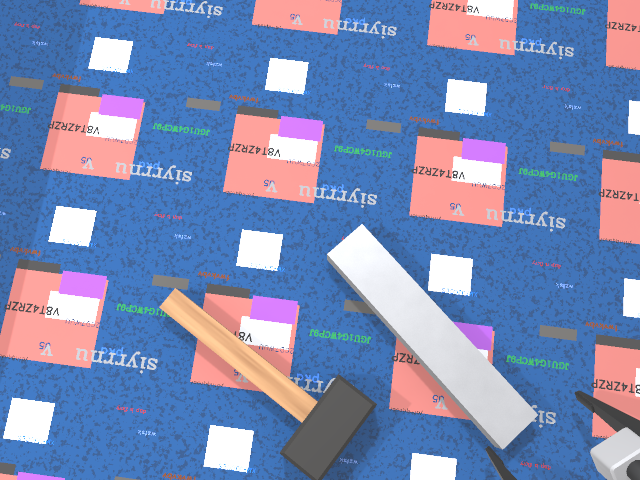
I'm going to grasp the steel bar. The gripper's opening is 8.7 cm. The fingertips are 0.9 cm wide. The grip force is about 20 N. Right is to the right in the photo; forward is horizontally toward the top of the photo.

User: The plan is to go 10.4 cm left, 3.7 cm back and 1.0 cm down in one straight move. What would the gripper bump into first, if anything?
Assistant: The steel bar
